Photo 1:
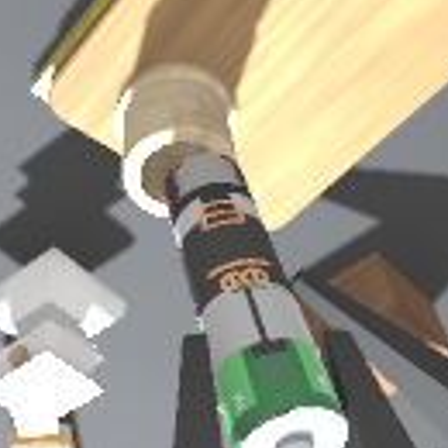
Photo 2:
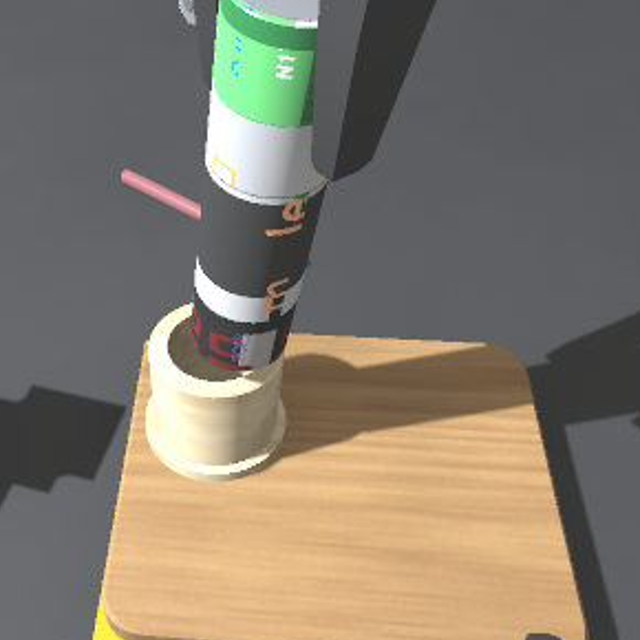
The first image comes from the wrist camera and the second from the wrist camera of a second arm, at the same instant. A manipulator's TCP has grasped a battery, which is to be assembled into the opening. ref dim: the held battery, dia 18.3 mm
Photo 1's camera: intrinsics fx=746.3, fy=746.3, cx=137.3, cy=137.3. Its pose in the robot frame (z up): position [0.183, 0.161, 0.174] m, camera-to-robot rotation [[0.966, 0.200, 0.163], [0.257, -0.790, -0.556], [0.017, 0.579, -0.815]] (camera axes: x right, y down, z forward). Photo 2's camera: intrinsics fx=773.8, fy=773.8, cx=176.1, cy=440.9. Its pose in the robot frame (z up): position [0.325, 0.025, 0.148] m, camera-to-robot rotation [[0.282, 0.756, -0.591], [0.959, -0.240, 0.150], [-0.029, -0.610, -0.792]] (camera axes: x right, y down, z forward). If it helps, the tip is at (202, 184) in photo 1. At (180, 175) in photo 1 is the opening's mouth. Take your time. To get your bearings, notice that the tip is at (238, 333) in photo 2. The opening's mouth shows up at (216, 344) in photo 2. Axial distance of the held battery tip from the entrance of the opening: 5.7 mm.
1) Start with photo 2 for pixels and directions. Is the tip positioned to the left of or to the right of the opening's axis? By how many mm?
right, 4.2 mm
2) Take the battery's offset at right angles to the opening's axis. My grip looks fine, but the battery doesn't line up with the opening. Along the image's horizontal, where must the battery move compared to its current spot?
To the left of it.
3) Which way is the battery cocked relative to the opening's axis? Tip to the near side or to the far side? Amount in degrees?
far side, 6°
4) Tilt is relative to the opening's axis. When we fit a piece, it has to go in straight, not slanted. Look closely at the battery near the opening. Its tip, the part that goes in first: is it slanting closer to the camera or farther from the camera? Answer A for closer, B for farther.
B
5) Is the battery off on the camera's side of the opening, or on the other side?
the camera's side
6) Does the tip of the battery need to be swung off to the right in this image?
Yes.
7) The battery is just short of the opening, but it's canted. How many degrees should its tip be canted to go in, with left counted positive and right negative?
-4°
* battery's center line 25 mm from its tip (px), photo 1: (229, 262)
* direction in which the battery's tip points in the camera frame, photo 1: [-0.14, -0.57, 0.81]
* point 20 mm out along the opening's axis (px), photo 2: (218, 264)
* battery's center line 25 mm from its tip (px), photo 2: (255, 234)
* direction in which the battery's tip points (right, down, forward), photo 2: [-0.04, 0.52, 0.85]
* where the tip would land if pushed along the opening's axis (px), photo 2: (237, 354)
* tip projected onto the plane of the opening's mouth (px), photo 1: (200, 168)
